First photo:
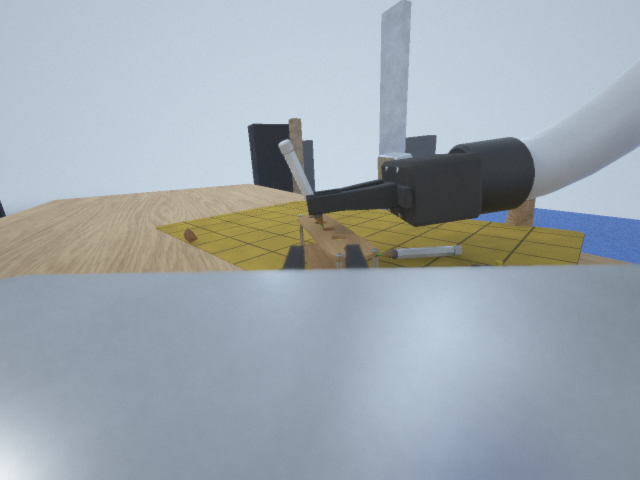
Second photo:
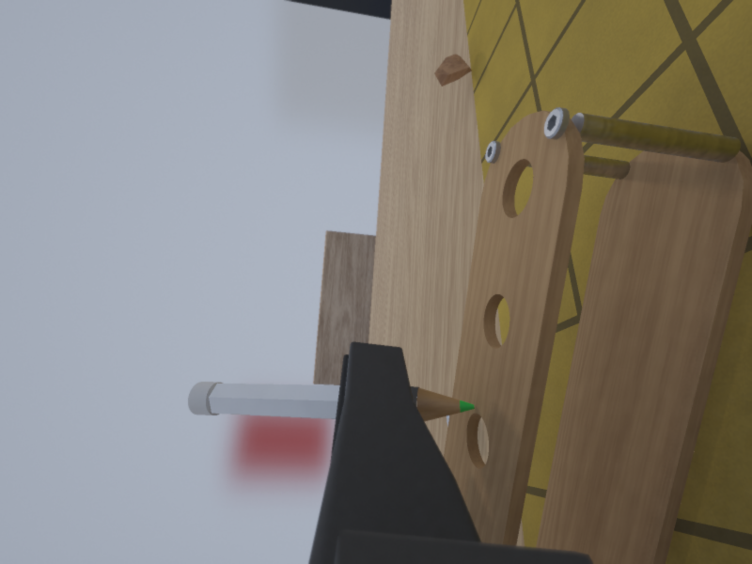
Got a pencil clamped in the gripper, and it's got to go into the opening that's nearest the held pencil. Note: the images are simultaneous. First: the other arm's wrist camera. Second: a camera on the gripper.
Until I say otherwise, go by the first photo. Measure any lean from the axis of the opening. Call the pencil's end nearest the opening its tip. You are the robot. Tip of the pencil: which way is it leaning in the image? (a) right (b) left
a

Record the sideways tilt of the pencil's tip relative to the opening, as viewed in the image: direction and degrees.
Right, 19°

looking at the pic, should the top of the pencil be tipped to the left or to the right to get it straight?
right

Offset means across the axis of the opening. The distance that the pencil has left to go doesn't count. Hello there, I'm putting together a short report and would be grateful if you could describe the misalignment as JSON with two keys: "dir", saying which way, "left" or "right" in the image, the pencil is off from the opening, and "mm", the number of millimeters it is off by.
{"dir": "left", "mm": 5.3}

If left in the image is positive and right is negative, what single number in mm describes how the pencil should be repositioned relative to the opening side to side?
-5.3 mm

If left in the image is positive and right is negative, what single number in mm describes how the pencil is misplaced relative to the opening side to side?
+5.3 mm

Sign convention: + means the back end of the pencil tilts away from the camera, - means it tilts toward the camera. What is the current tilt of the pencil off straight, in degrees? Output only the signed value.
-19

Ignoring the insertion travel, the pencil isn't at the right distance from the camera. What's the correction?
Bring it closer to the camera.

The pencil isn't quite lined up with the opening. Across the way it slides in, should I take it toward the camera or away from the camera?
toward
